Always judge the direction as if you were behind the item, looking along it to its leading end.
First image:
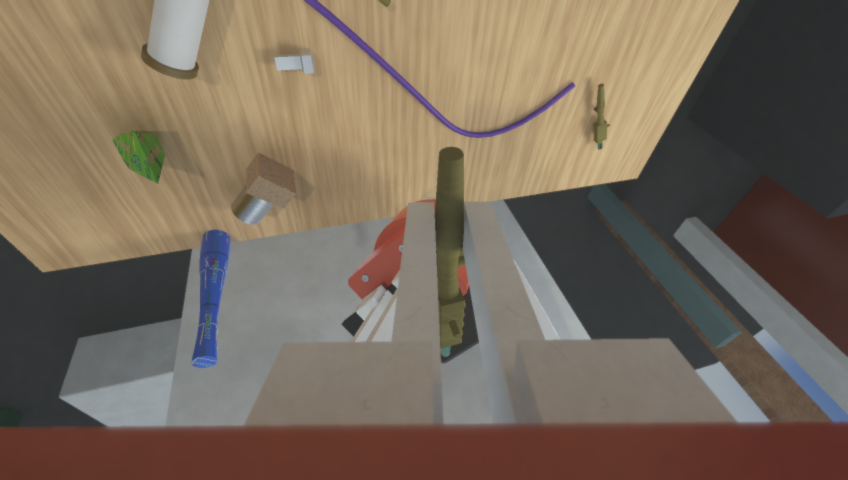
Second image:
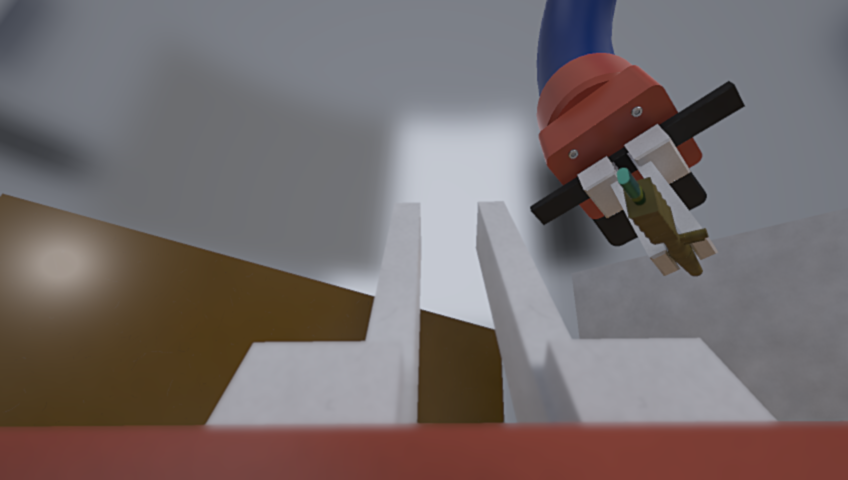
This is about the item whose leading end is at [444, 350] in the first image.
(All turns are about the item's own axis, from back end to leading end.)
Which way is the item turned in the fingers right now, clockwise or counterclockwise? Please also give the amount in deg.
counterclockwise, 16°
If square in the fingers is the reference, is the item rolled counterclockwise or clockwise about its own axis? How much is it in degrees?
counterclockwise, 16°
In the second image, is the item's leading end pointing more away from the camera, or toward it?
toward
